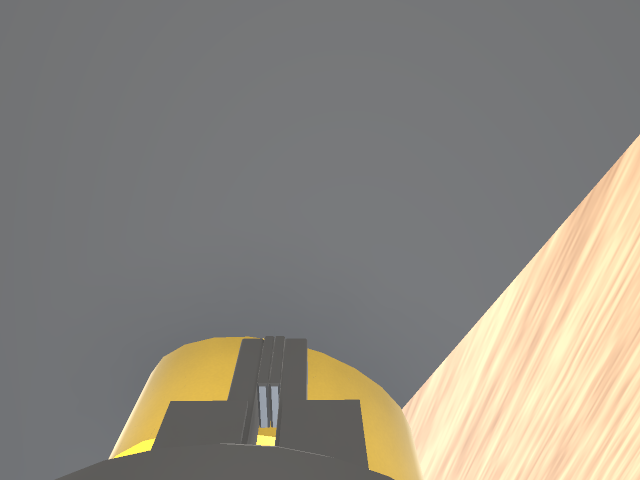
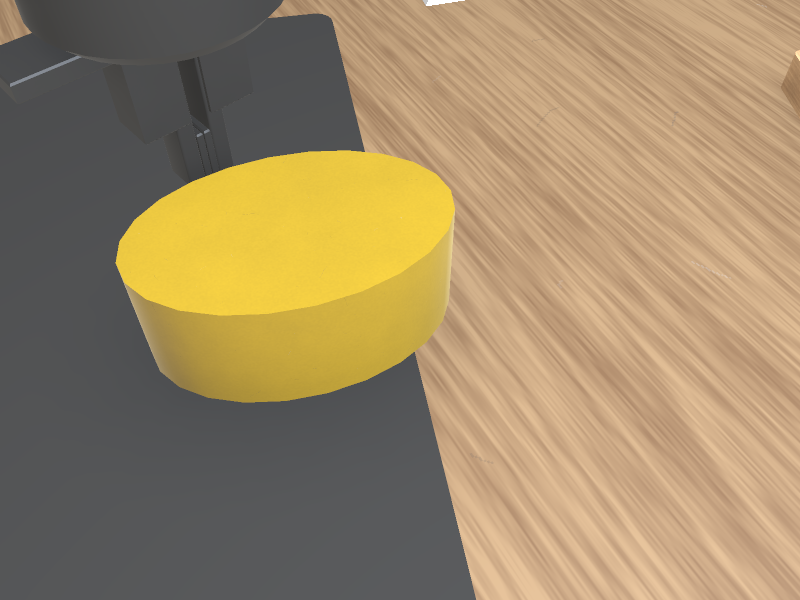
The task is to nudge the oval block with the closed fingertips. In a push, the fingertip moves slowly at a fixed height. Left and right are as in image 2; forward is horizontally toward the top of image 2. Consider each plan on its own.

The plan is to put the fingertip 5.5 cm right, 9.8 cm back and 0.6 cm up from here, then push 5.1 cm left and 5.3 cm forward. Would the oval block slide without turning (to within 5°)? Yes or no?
No

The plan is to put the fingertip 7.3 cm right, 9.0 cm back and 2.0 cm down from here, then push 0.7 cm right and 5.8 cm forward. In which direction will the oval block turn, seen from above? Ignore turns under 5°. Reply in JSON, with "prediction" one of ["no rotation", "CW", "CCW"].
{"prediction": "CCW"}

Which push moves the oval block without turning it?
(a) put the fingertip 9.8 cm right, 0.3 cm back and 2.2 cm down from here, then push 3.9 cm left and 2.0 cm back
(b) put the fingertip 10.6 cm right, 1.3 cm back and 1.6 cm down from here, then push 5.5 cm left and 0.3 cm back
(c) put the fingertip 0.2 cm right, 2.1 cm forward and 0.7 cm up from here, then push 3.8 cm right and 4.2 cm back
(a)
